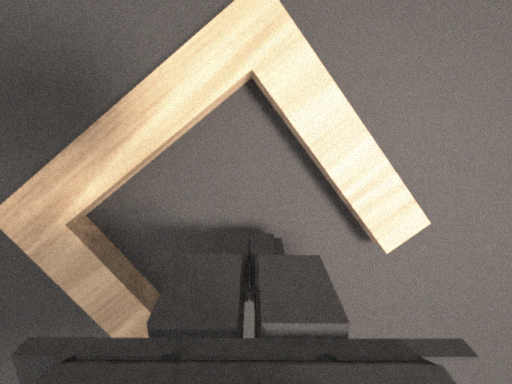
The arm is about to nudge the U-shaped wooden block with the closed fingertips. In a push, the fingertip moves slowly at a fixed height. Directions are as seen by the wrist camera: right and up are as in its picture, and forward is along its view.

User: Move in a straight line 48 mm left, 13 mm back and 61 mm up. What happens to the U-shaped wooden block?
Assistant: It slides along with almost no turn.

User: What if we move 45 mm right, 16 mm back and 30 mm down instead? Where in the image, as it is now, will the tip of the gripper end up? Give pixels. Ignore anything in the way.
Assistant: [365, 341]

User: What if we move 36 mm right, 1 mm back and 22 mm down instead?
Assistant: [331, 305]

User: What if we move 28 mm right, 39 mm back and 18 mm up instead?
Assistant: [339, 227]

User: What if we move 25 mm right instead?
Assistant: [306, 255]
